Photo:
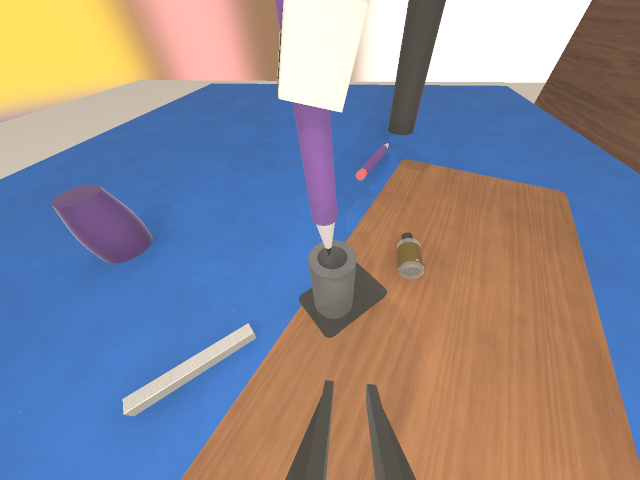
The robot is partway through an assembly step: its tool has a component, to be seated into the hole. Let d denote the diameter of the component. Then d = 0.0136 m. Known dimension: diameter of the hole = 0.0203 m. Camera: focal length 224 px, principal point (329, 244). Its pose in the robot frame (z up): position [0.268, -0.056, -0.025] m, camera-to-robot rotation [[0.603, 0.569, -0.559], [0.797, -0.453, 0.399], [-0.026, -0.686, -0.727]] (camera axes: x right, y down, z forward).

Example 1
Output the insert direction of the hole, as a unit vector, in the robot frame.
[0.00, 0.00, -1.00]

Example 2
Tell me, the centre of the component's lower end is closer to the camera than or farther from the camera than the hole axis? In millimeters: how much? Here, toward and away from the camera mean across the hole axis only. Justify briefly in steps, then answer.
Lower end at (329, 254), hole at (332, 257)
Gap along the axis ≈ 7.2 mm
Pushed straight in, it lands at (329, 261)
Its miss has a component of 4.6 px closer to the camera
Scale that way ≈ 1.17 px/mm
Offset = 4.6 / 1.17 = 3.9 mm
So: closer, 3.9 mm

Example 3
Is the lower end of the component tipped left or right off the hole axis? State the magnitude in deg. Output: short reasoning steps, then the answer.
Lower end at (329, 254)
50 mm back along its center line: (320, 183)
If it were straight, that would be at (326, 185)
The difference has a component of 5.5 px left
At about 2.12 px/mm, that's 5.5 / 2.12 = 2.6 mm
Its back end leans asin(2.6 / 50) = 3° that way, so its lower end points right
So: right, 3°

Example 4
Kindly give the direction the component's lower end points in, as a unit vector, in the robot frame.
[0.05, 0.02, -1.00]

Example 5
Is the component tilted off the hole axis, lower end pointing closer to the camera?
yes

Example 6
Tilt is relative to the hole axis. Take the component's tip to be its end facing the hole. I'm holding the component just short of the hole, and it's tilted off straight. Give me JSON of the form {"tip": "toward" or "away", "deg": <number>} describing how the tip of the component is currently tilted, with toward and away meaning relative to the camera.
{"tip": "toward", "deg": 2}
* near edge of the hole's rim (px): (332, 269)
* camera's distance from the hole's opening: 15.0 cm
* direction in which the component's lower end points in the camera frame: [0.08, 0.70, 0.71]
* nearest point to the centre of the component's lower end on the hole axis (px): (332, 249)
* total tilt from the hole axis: 3°
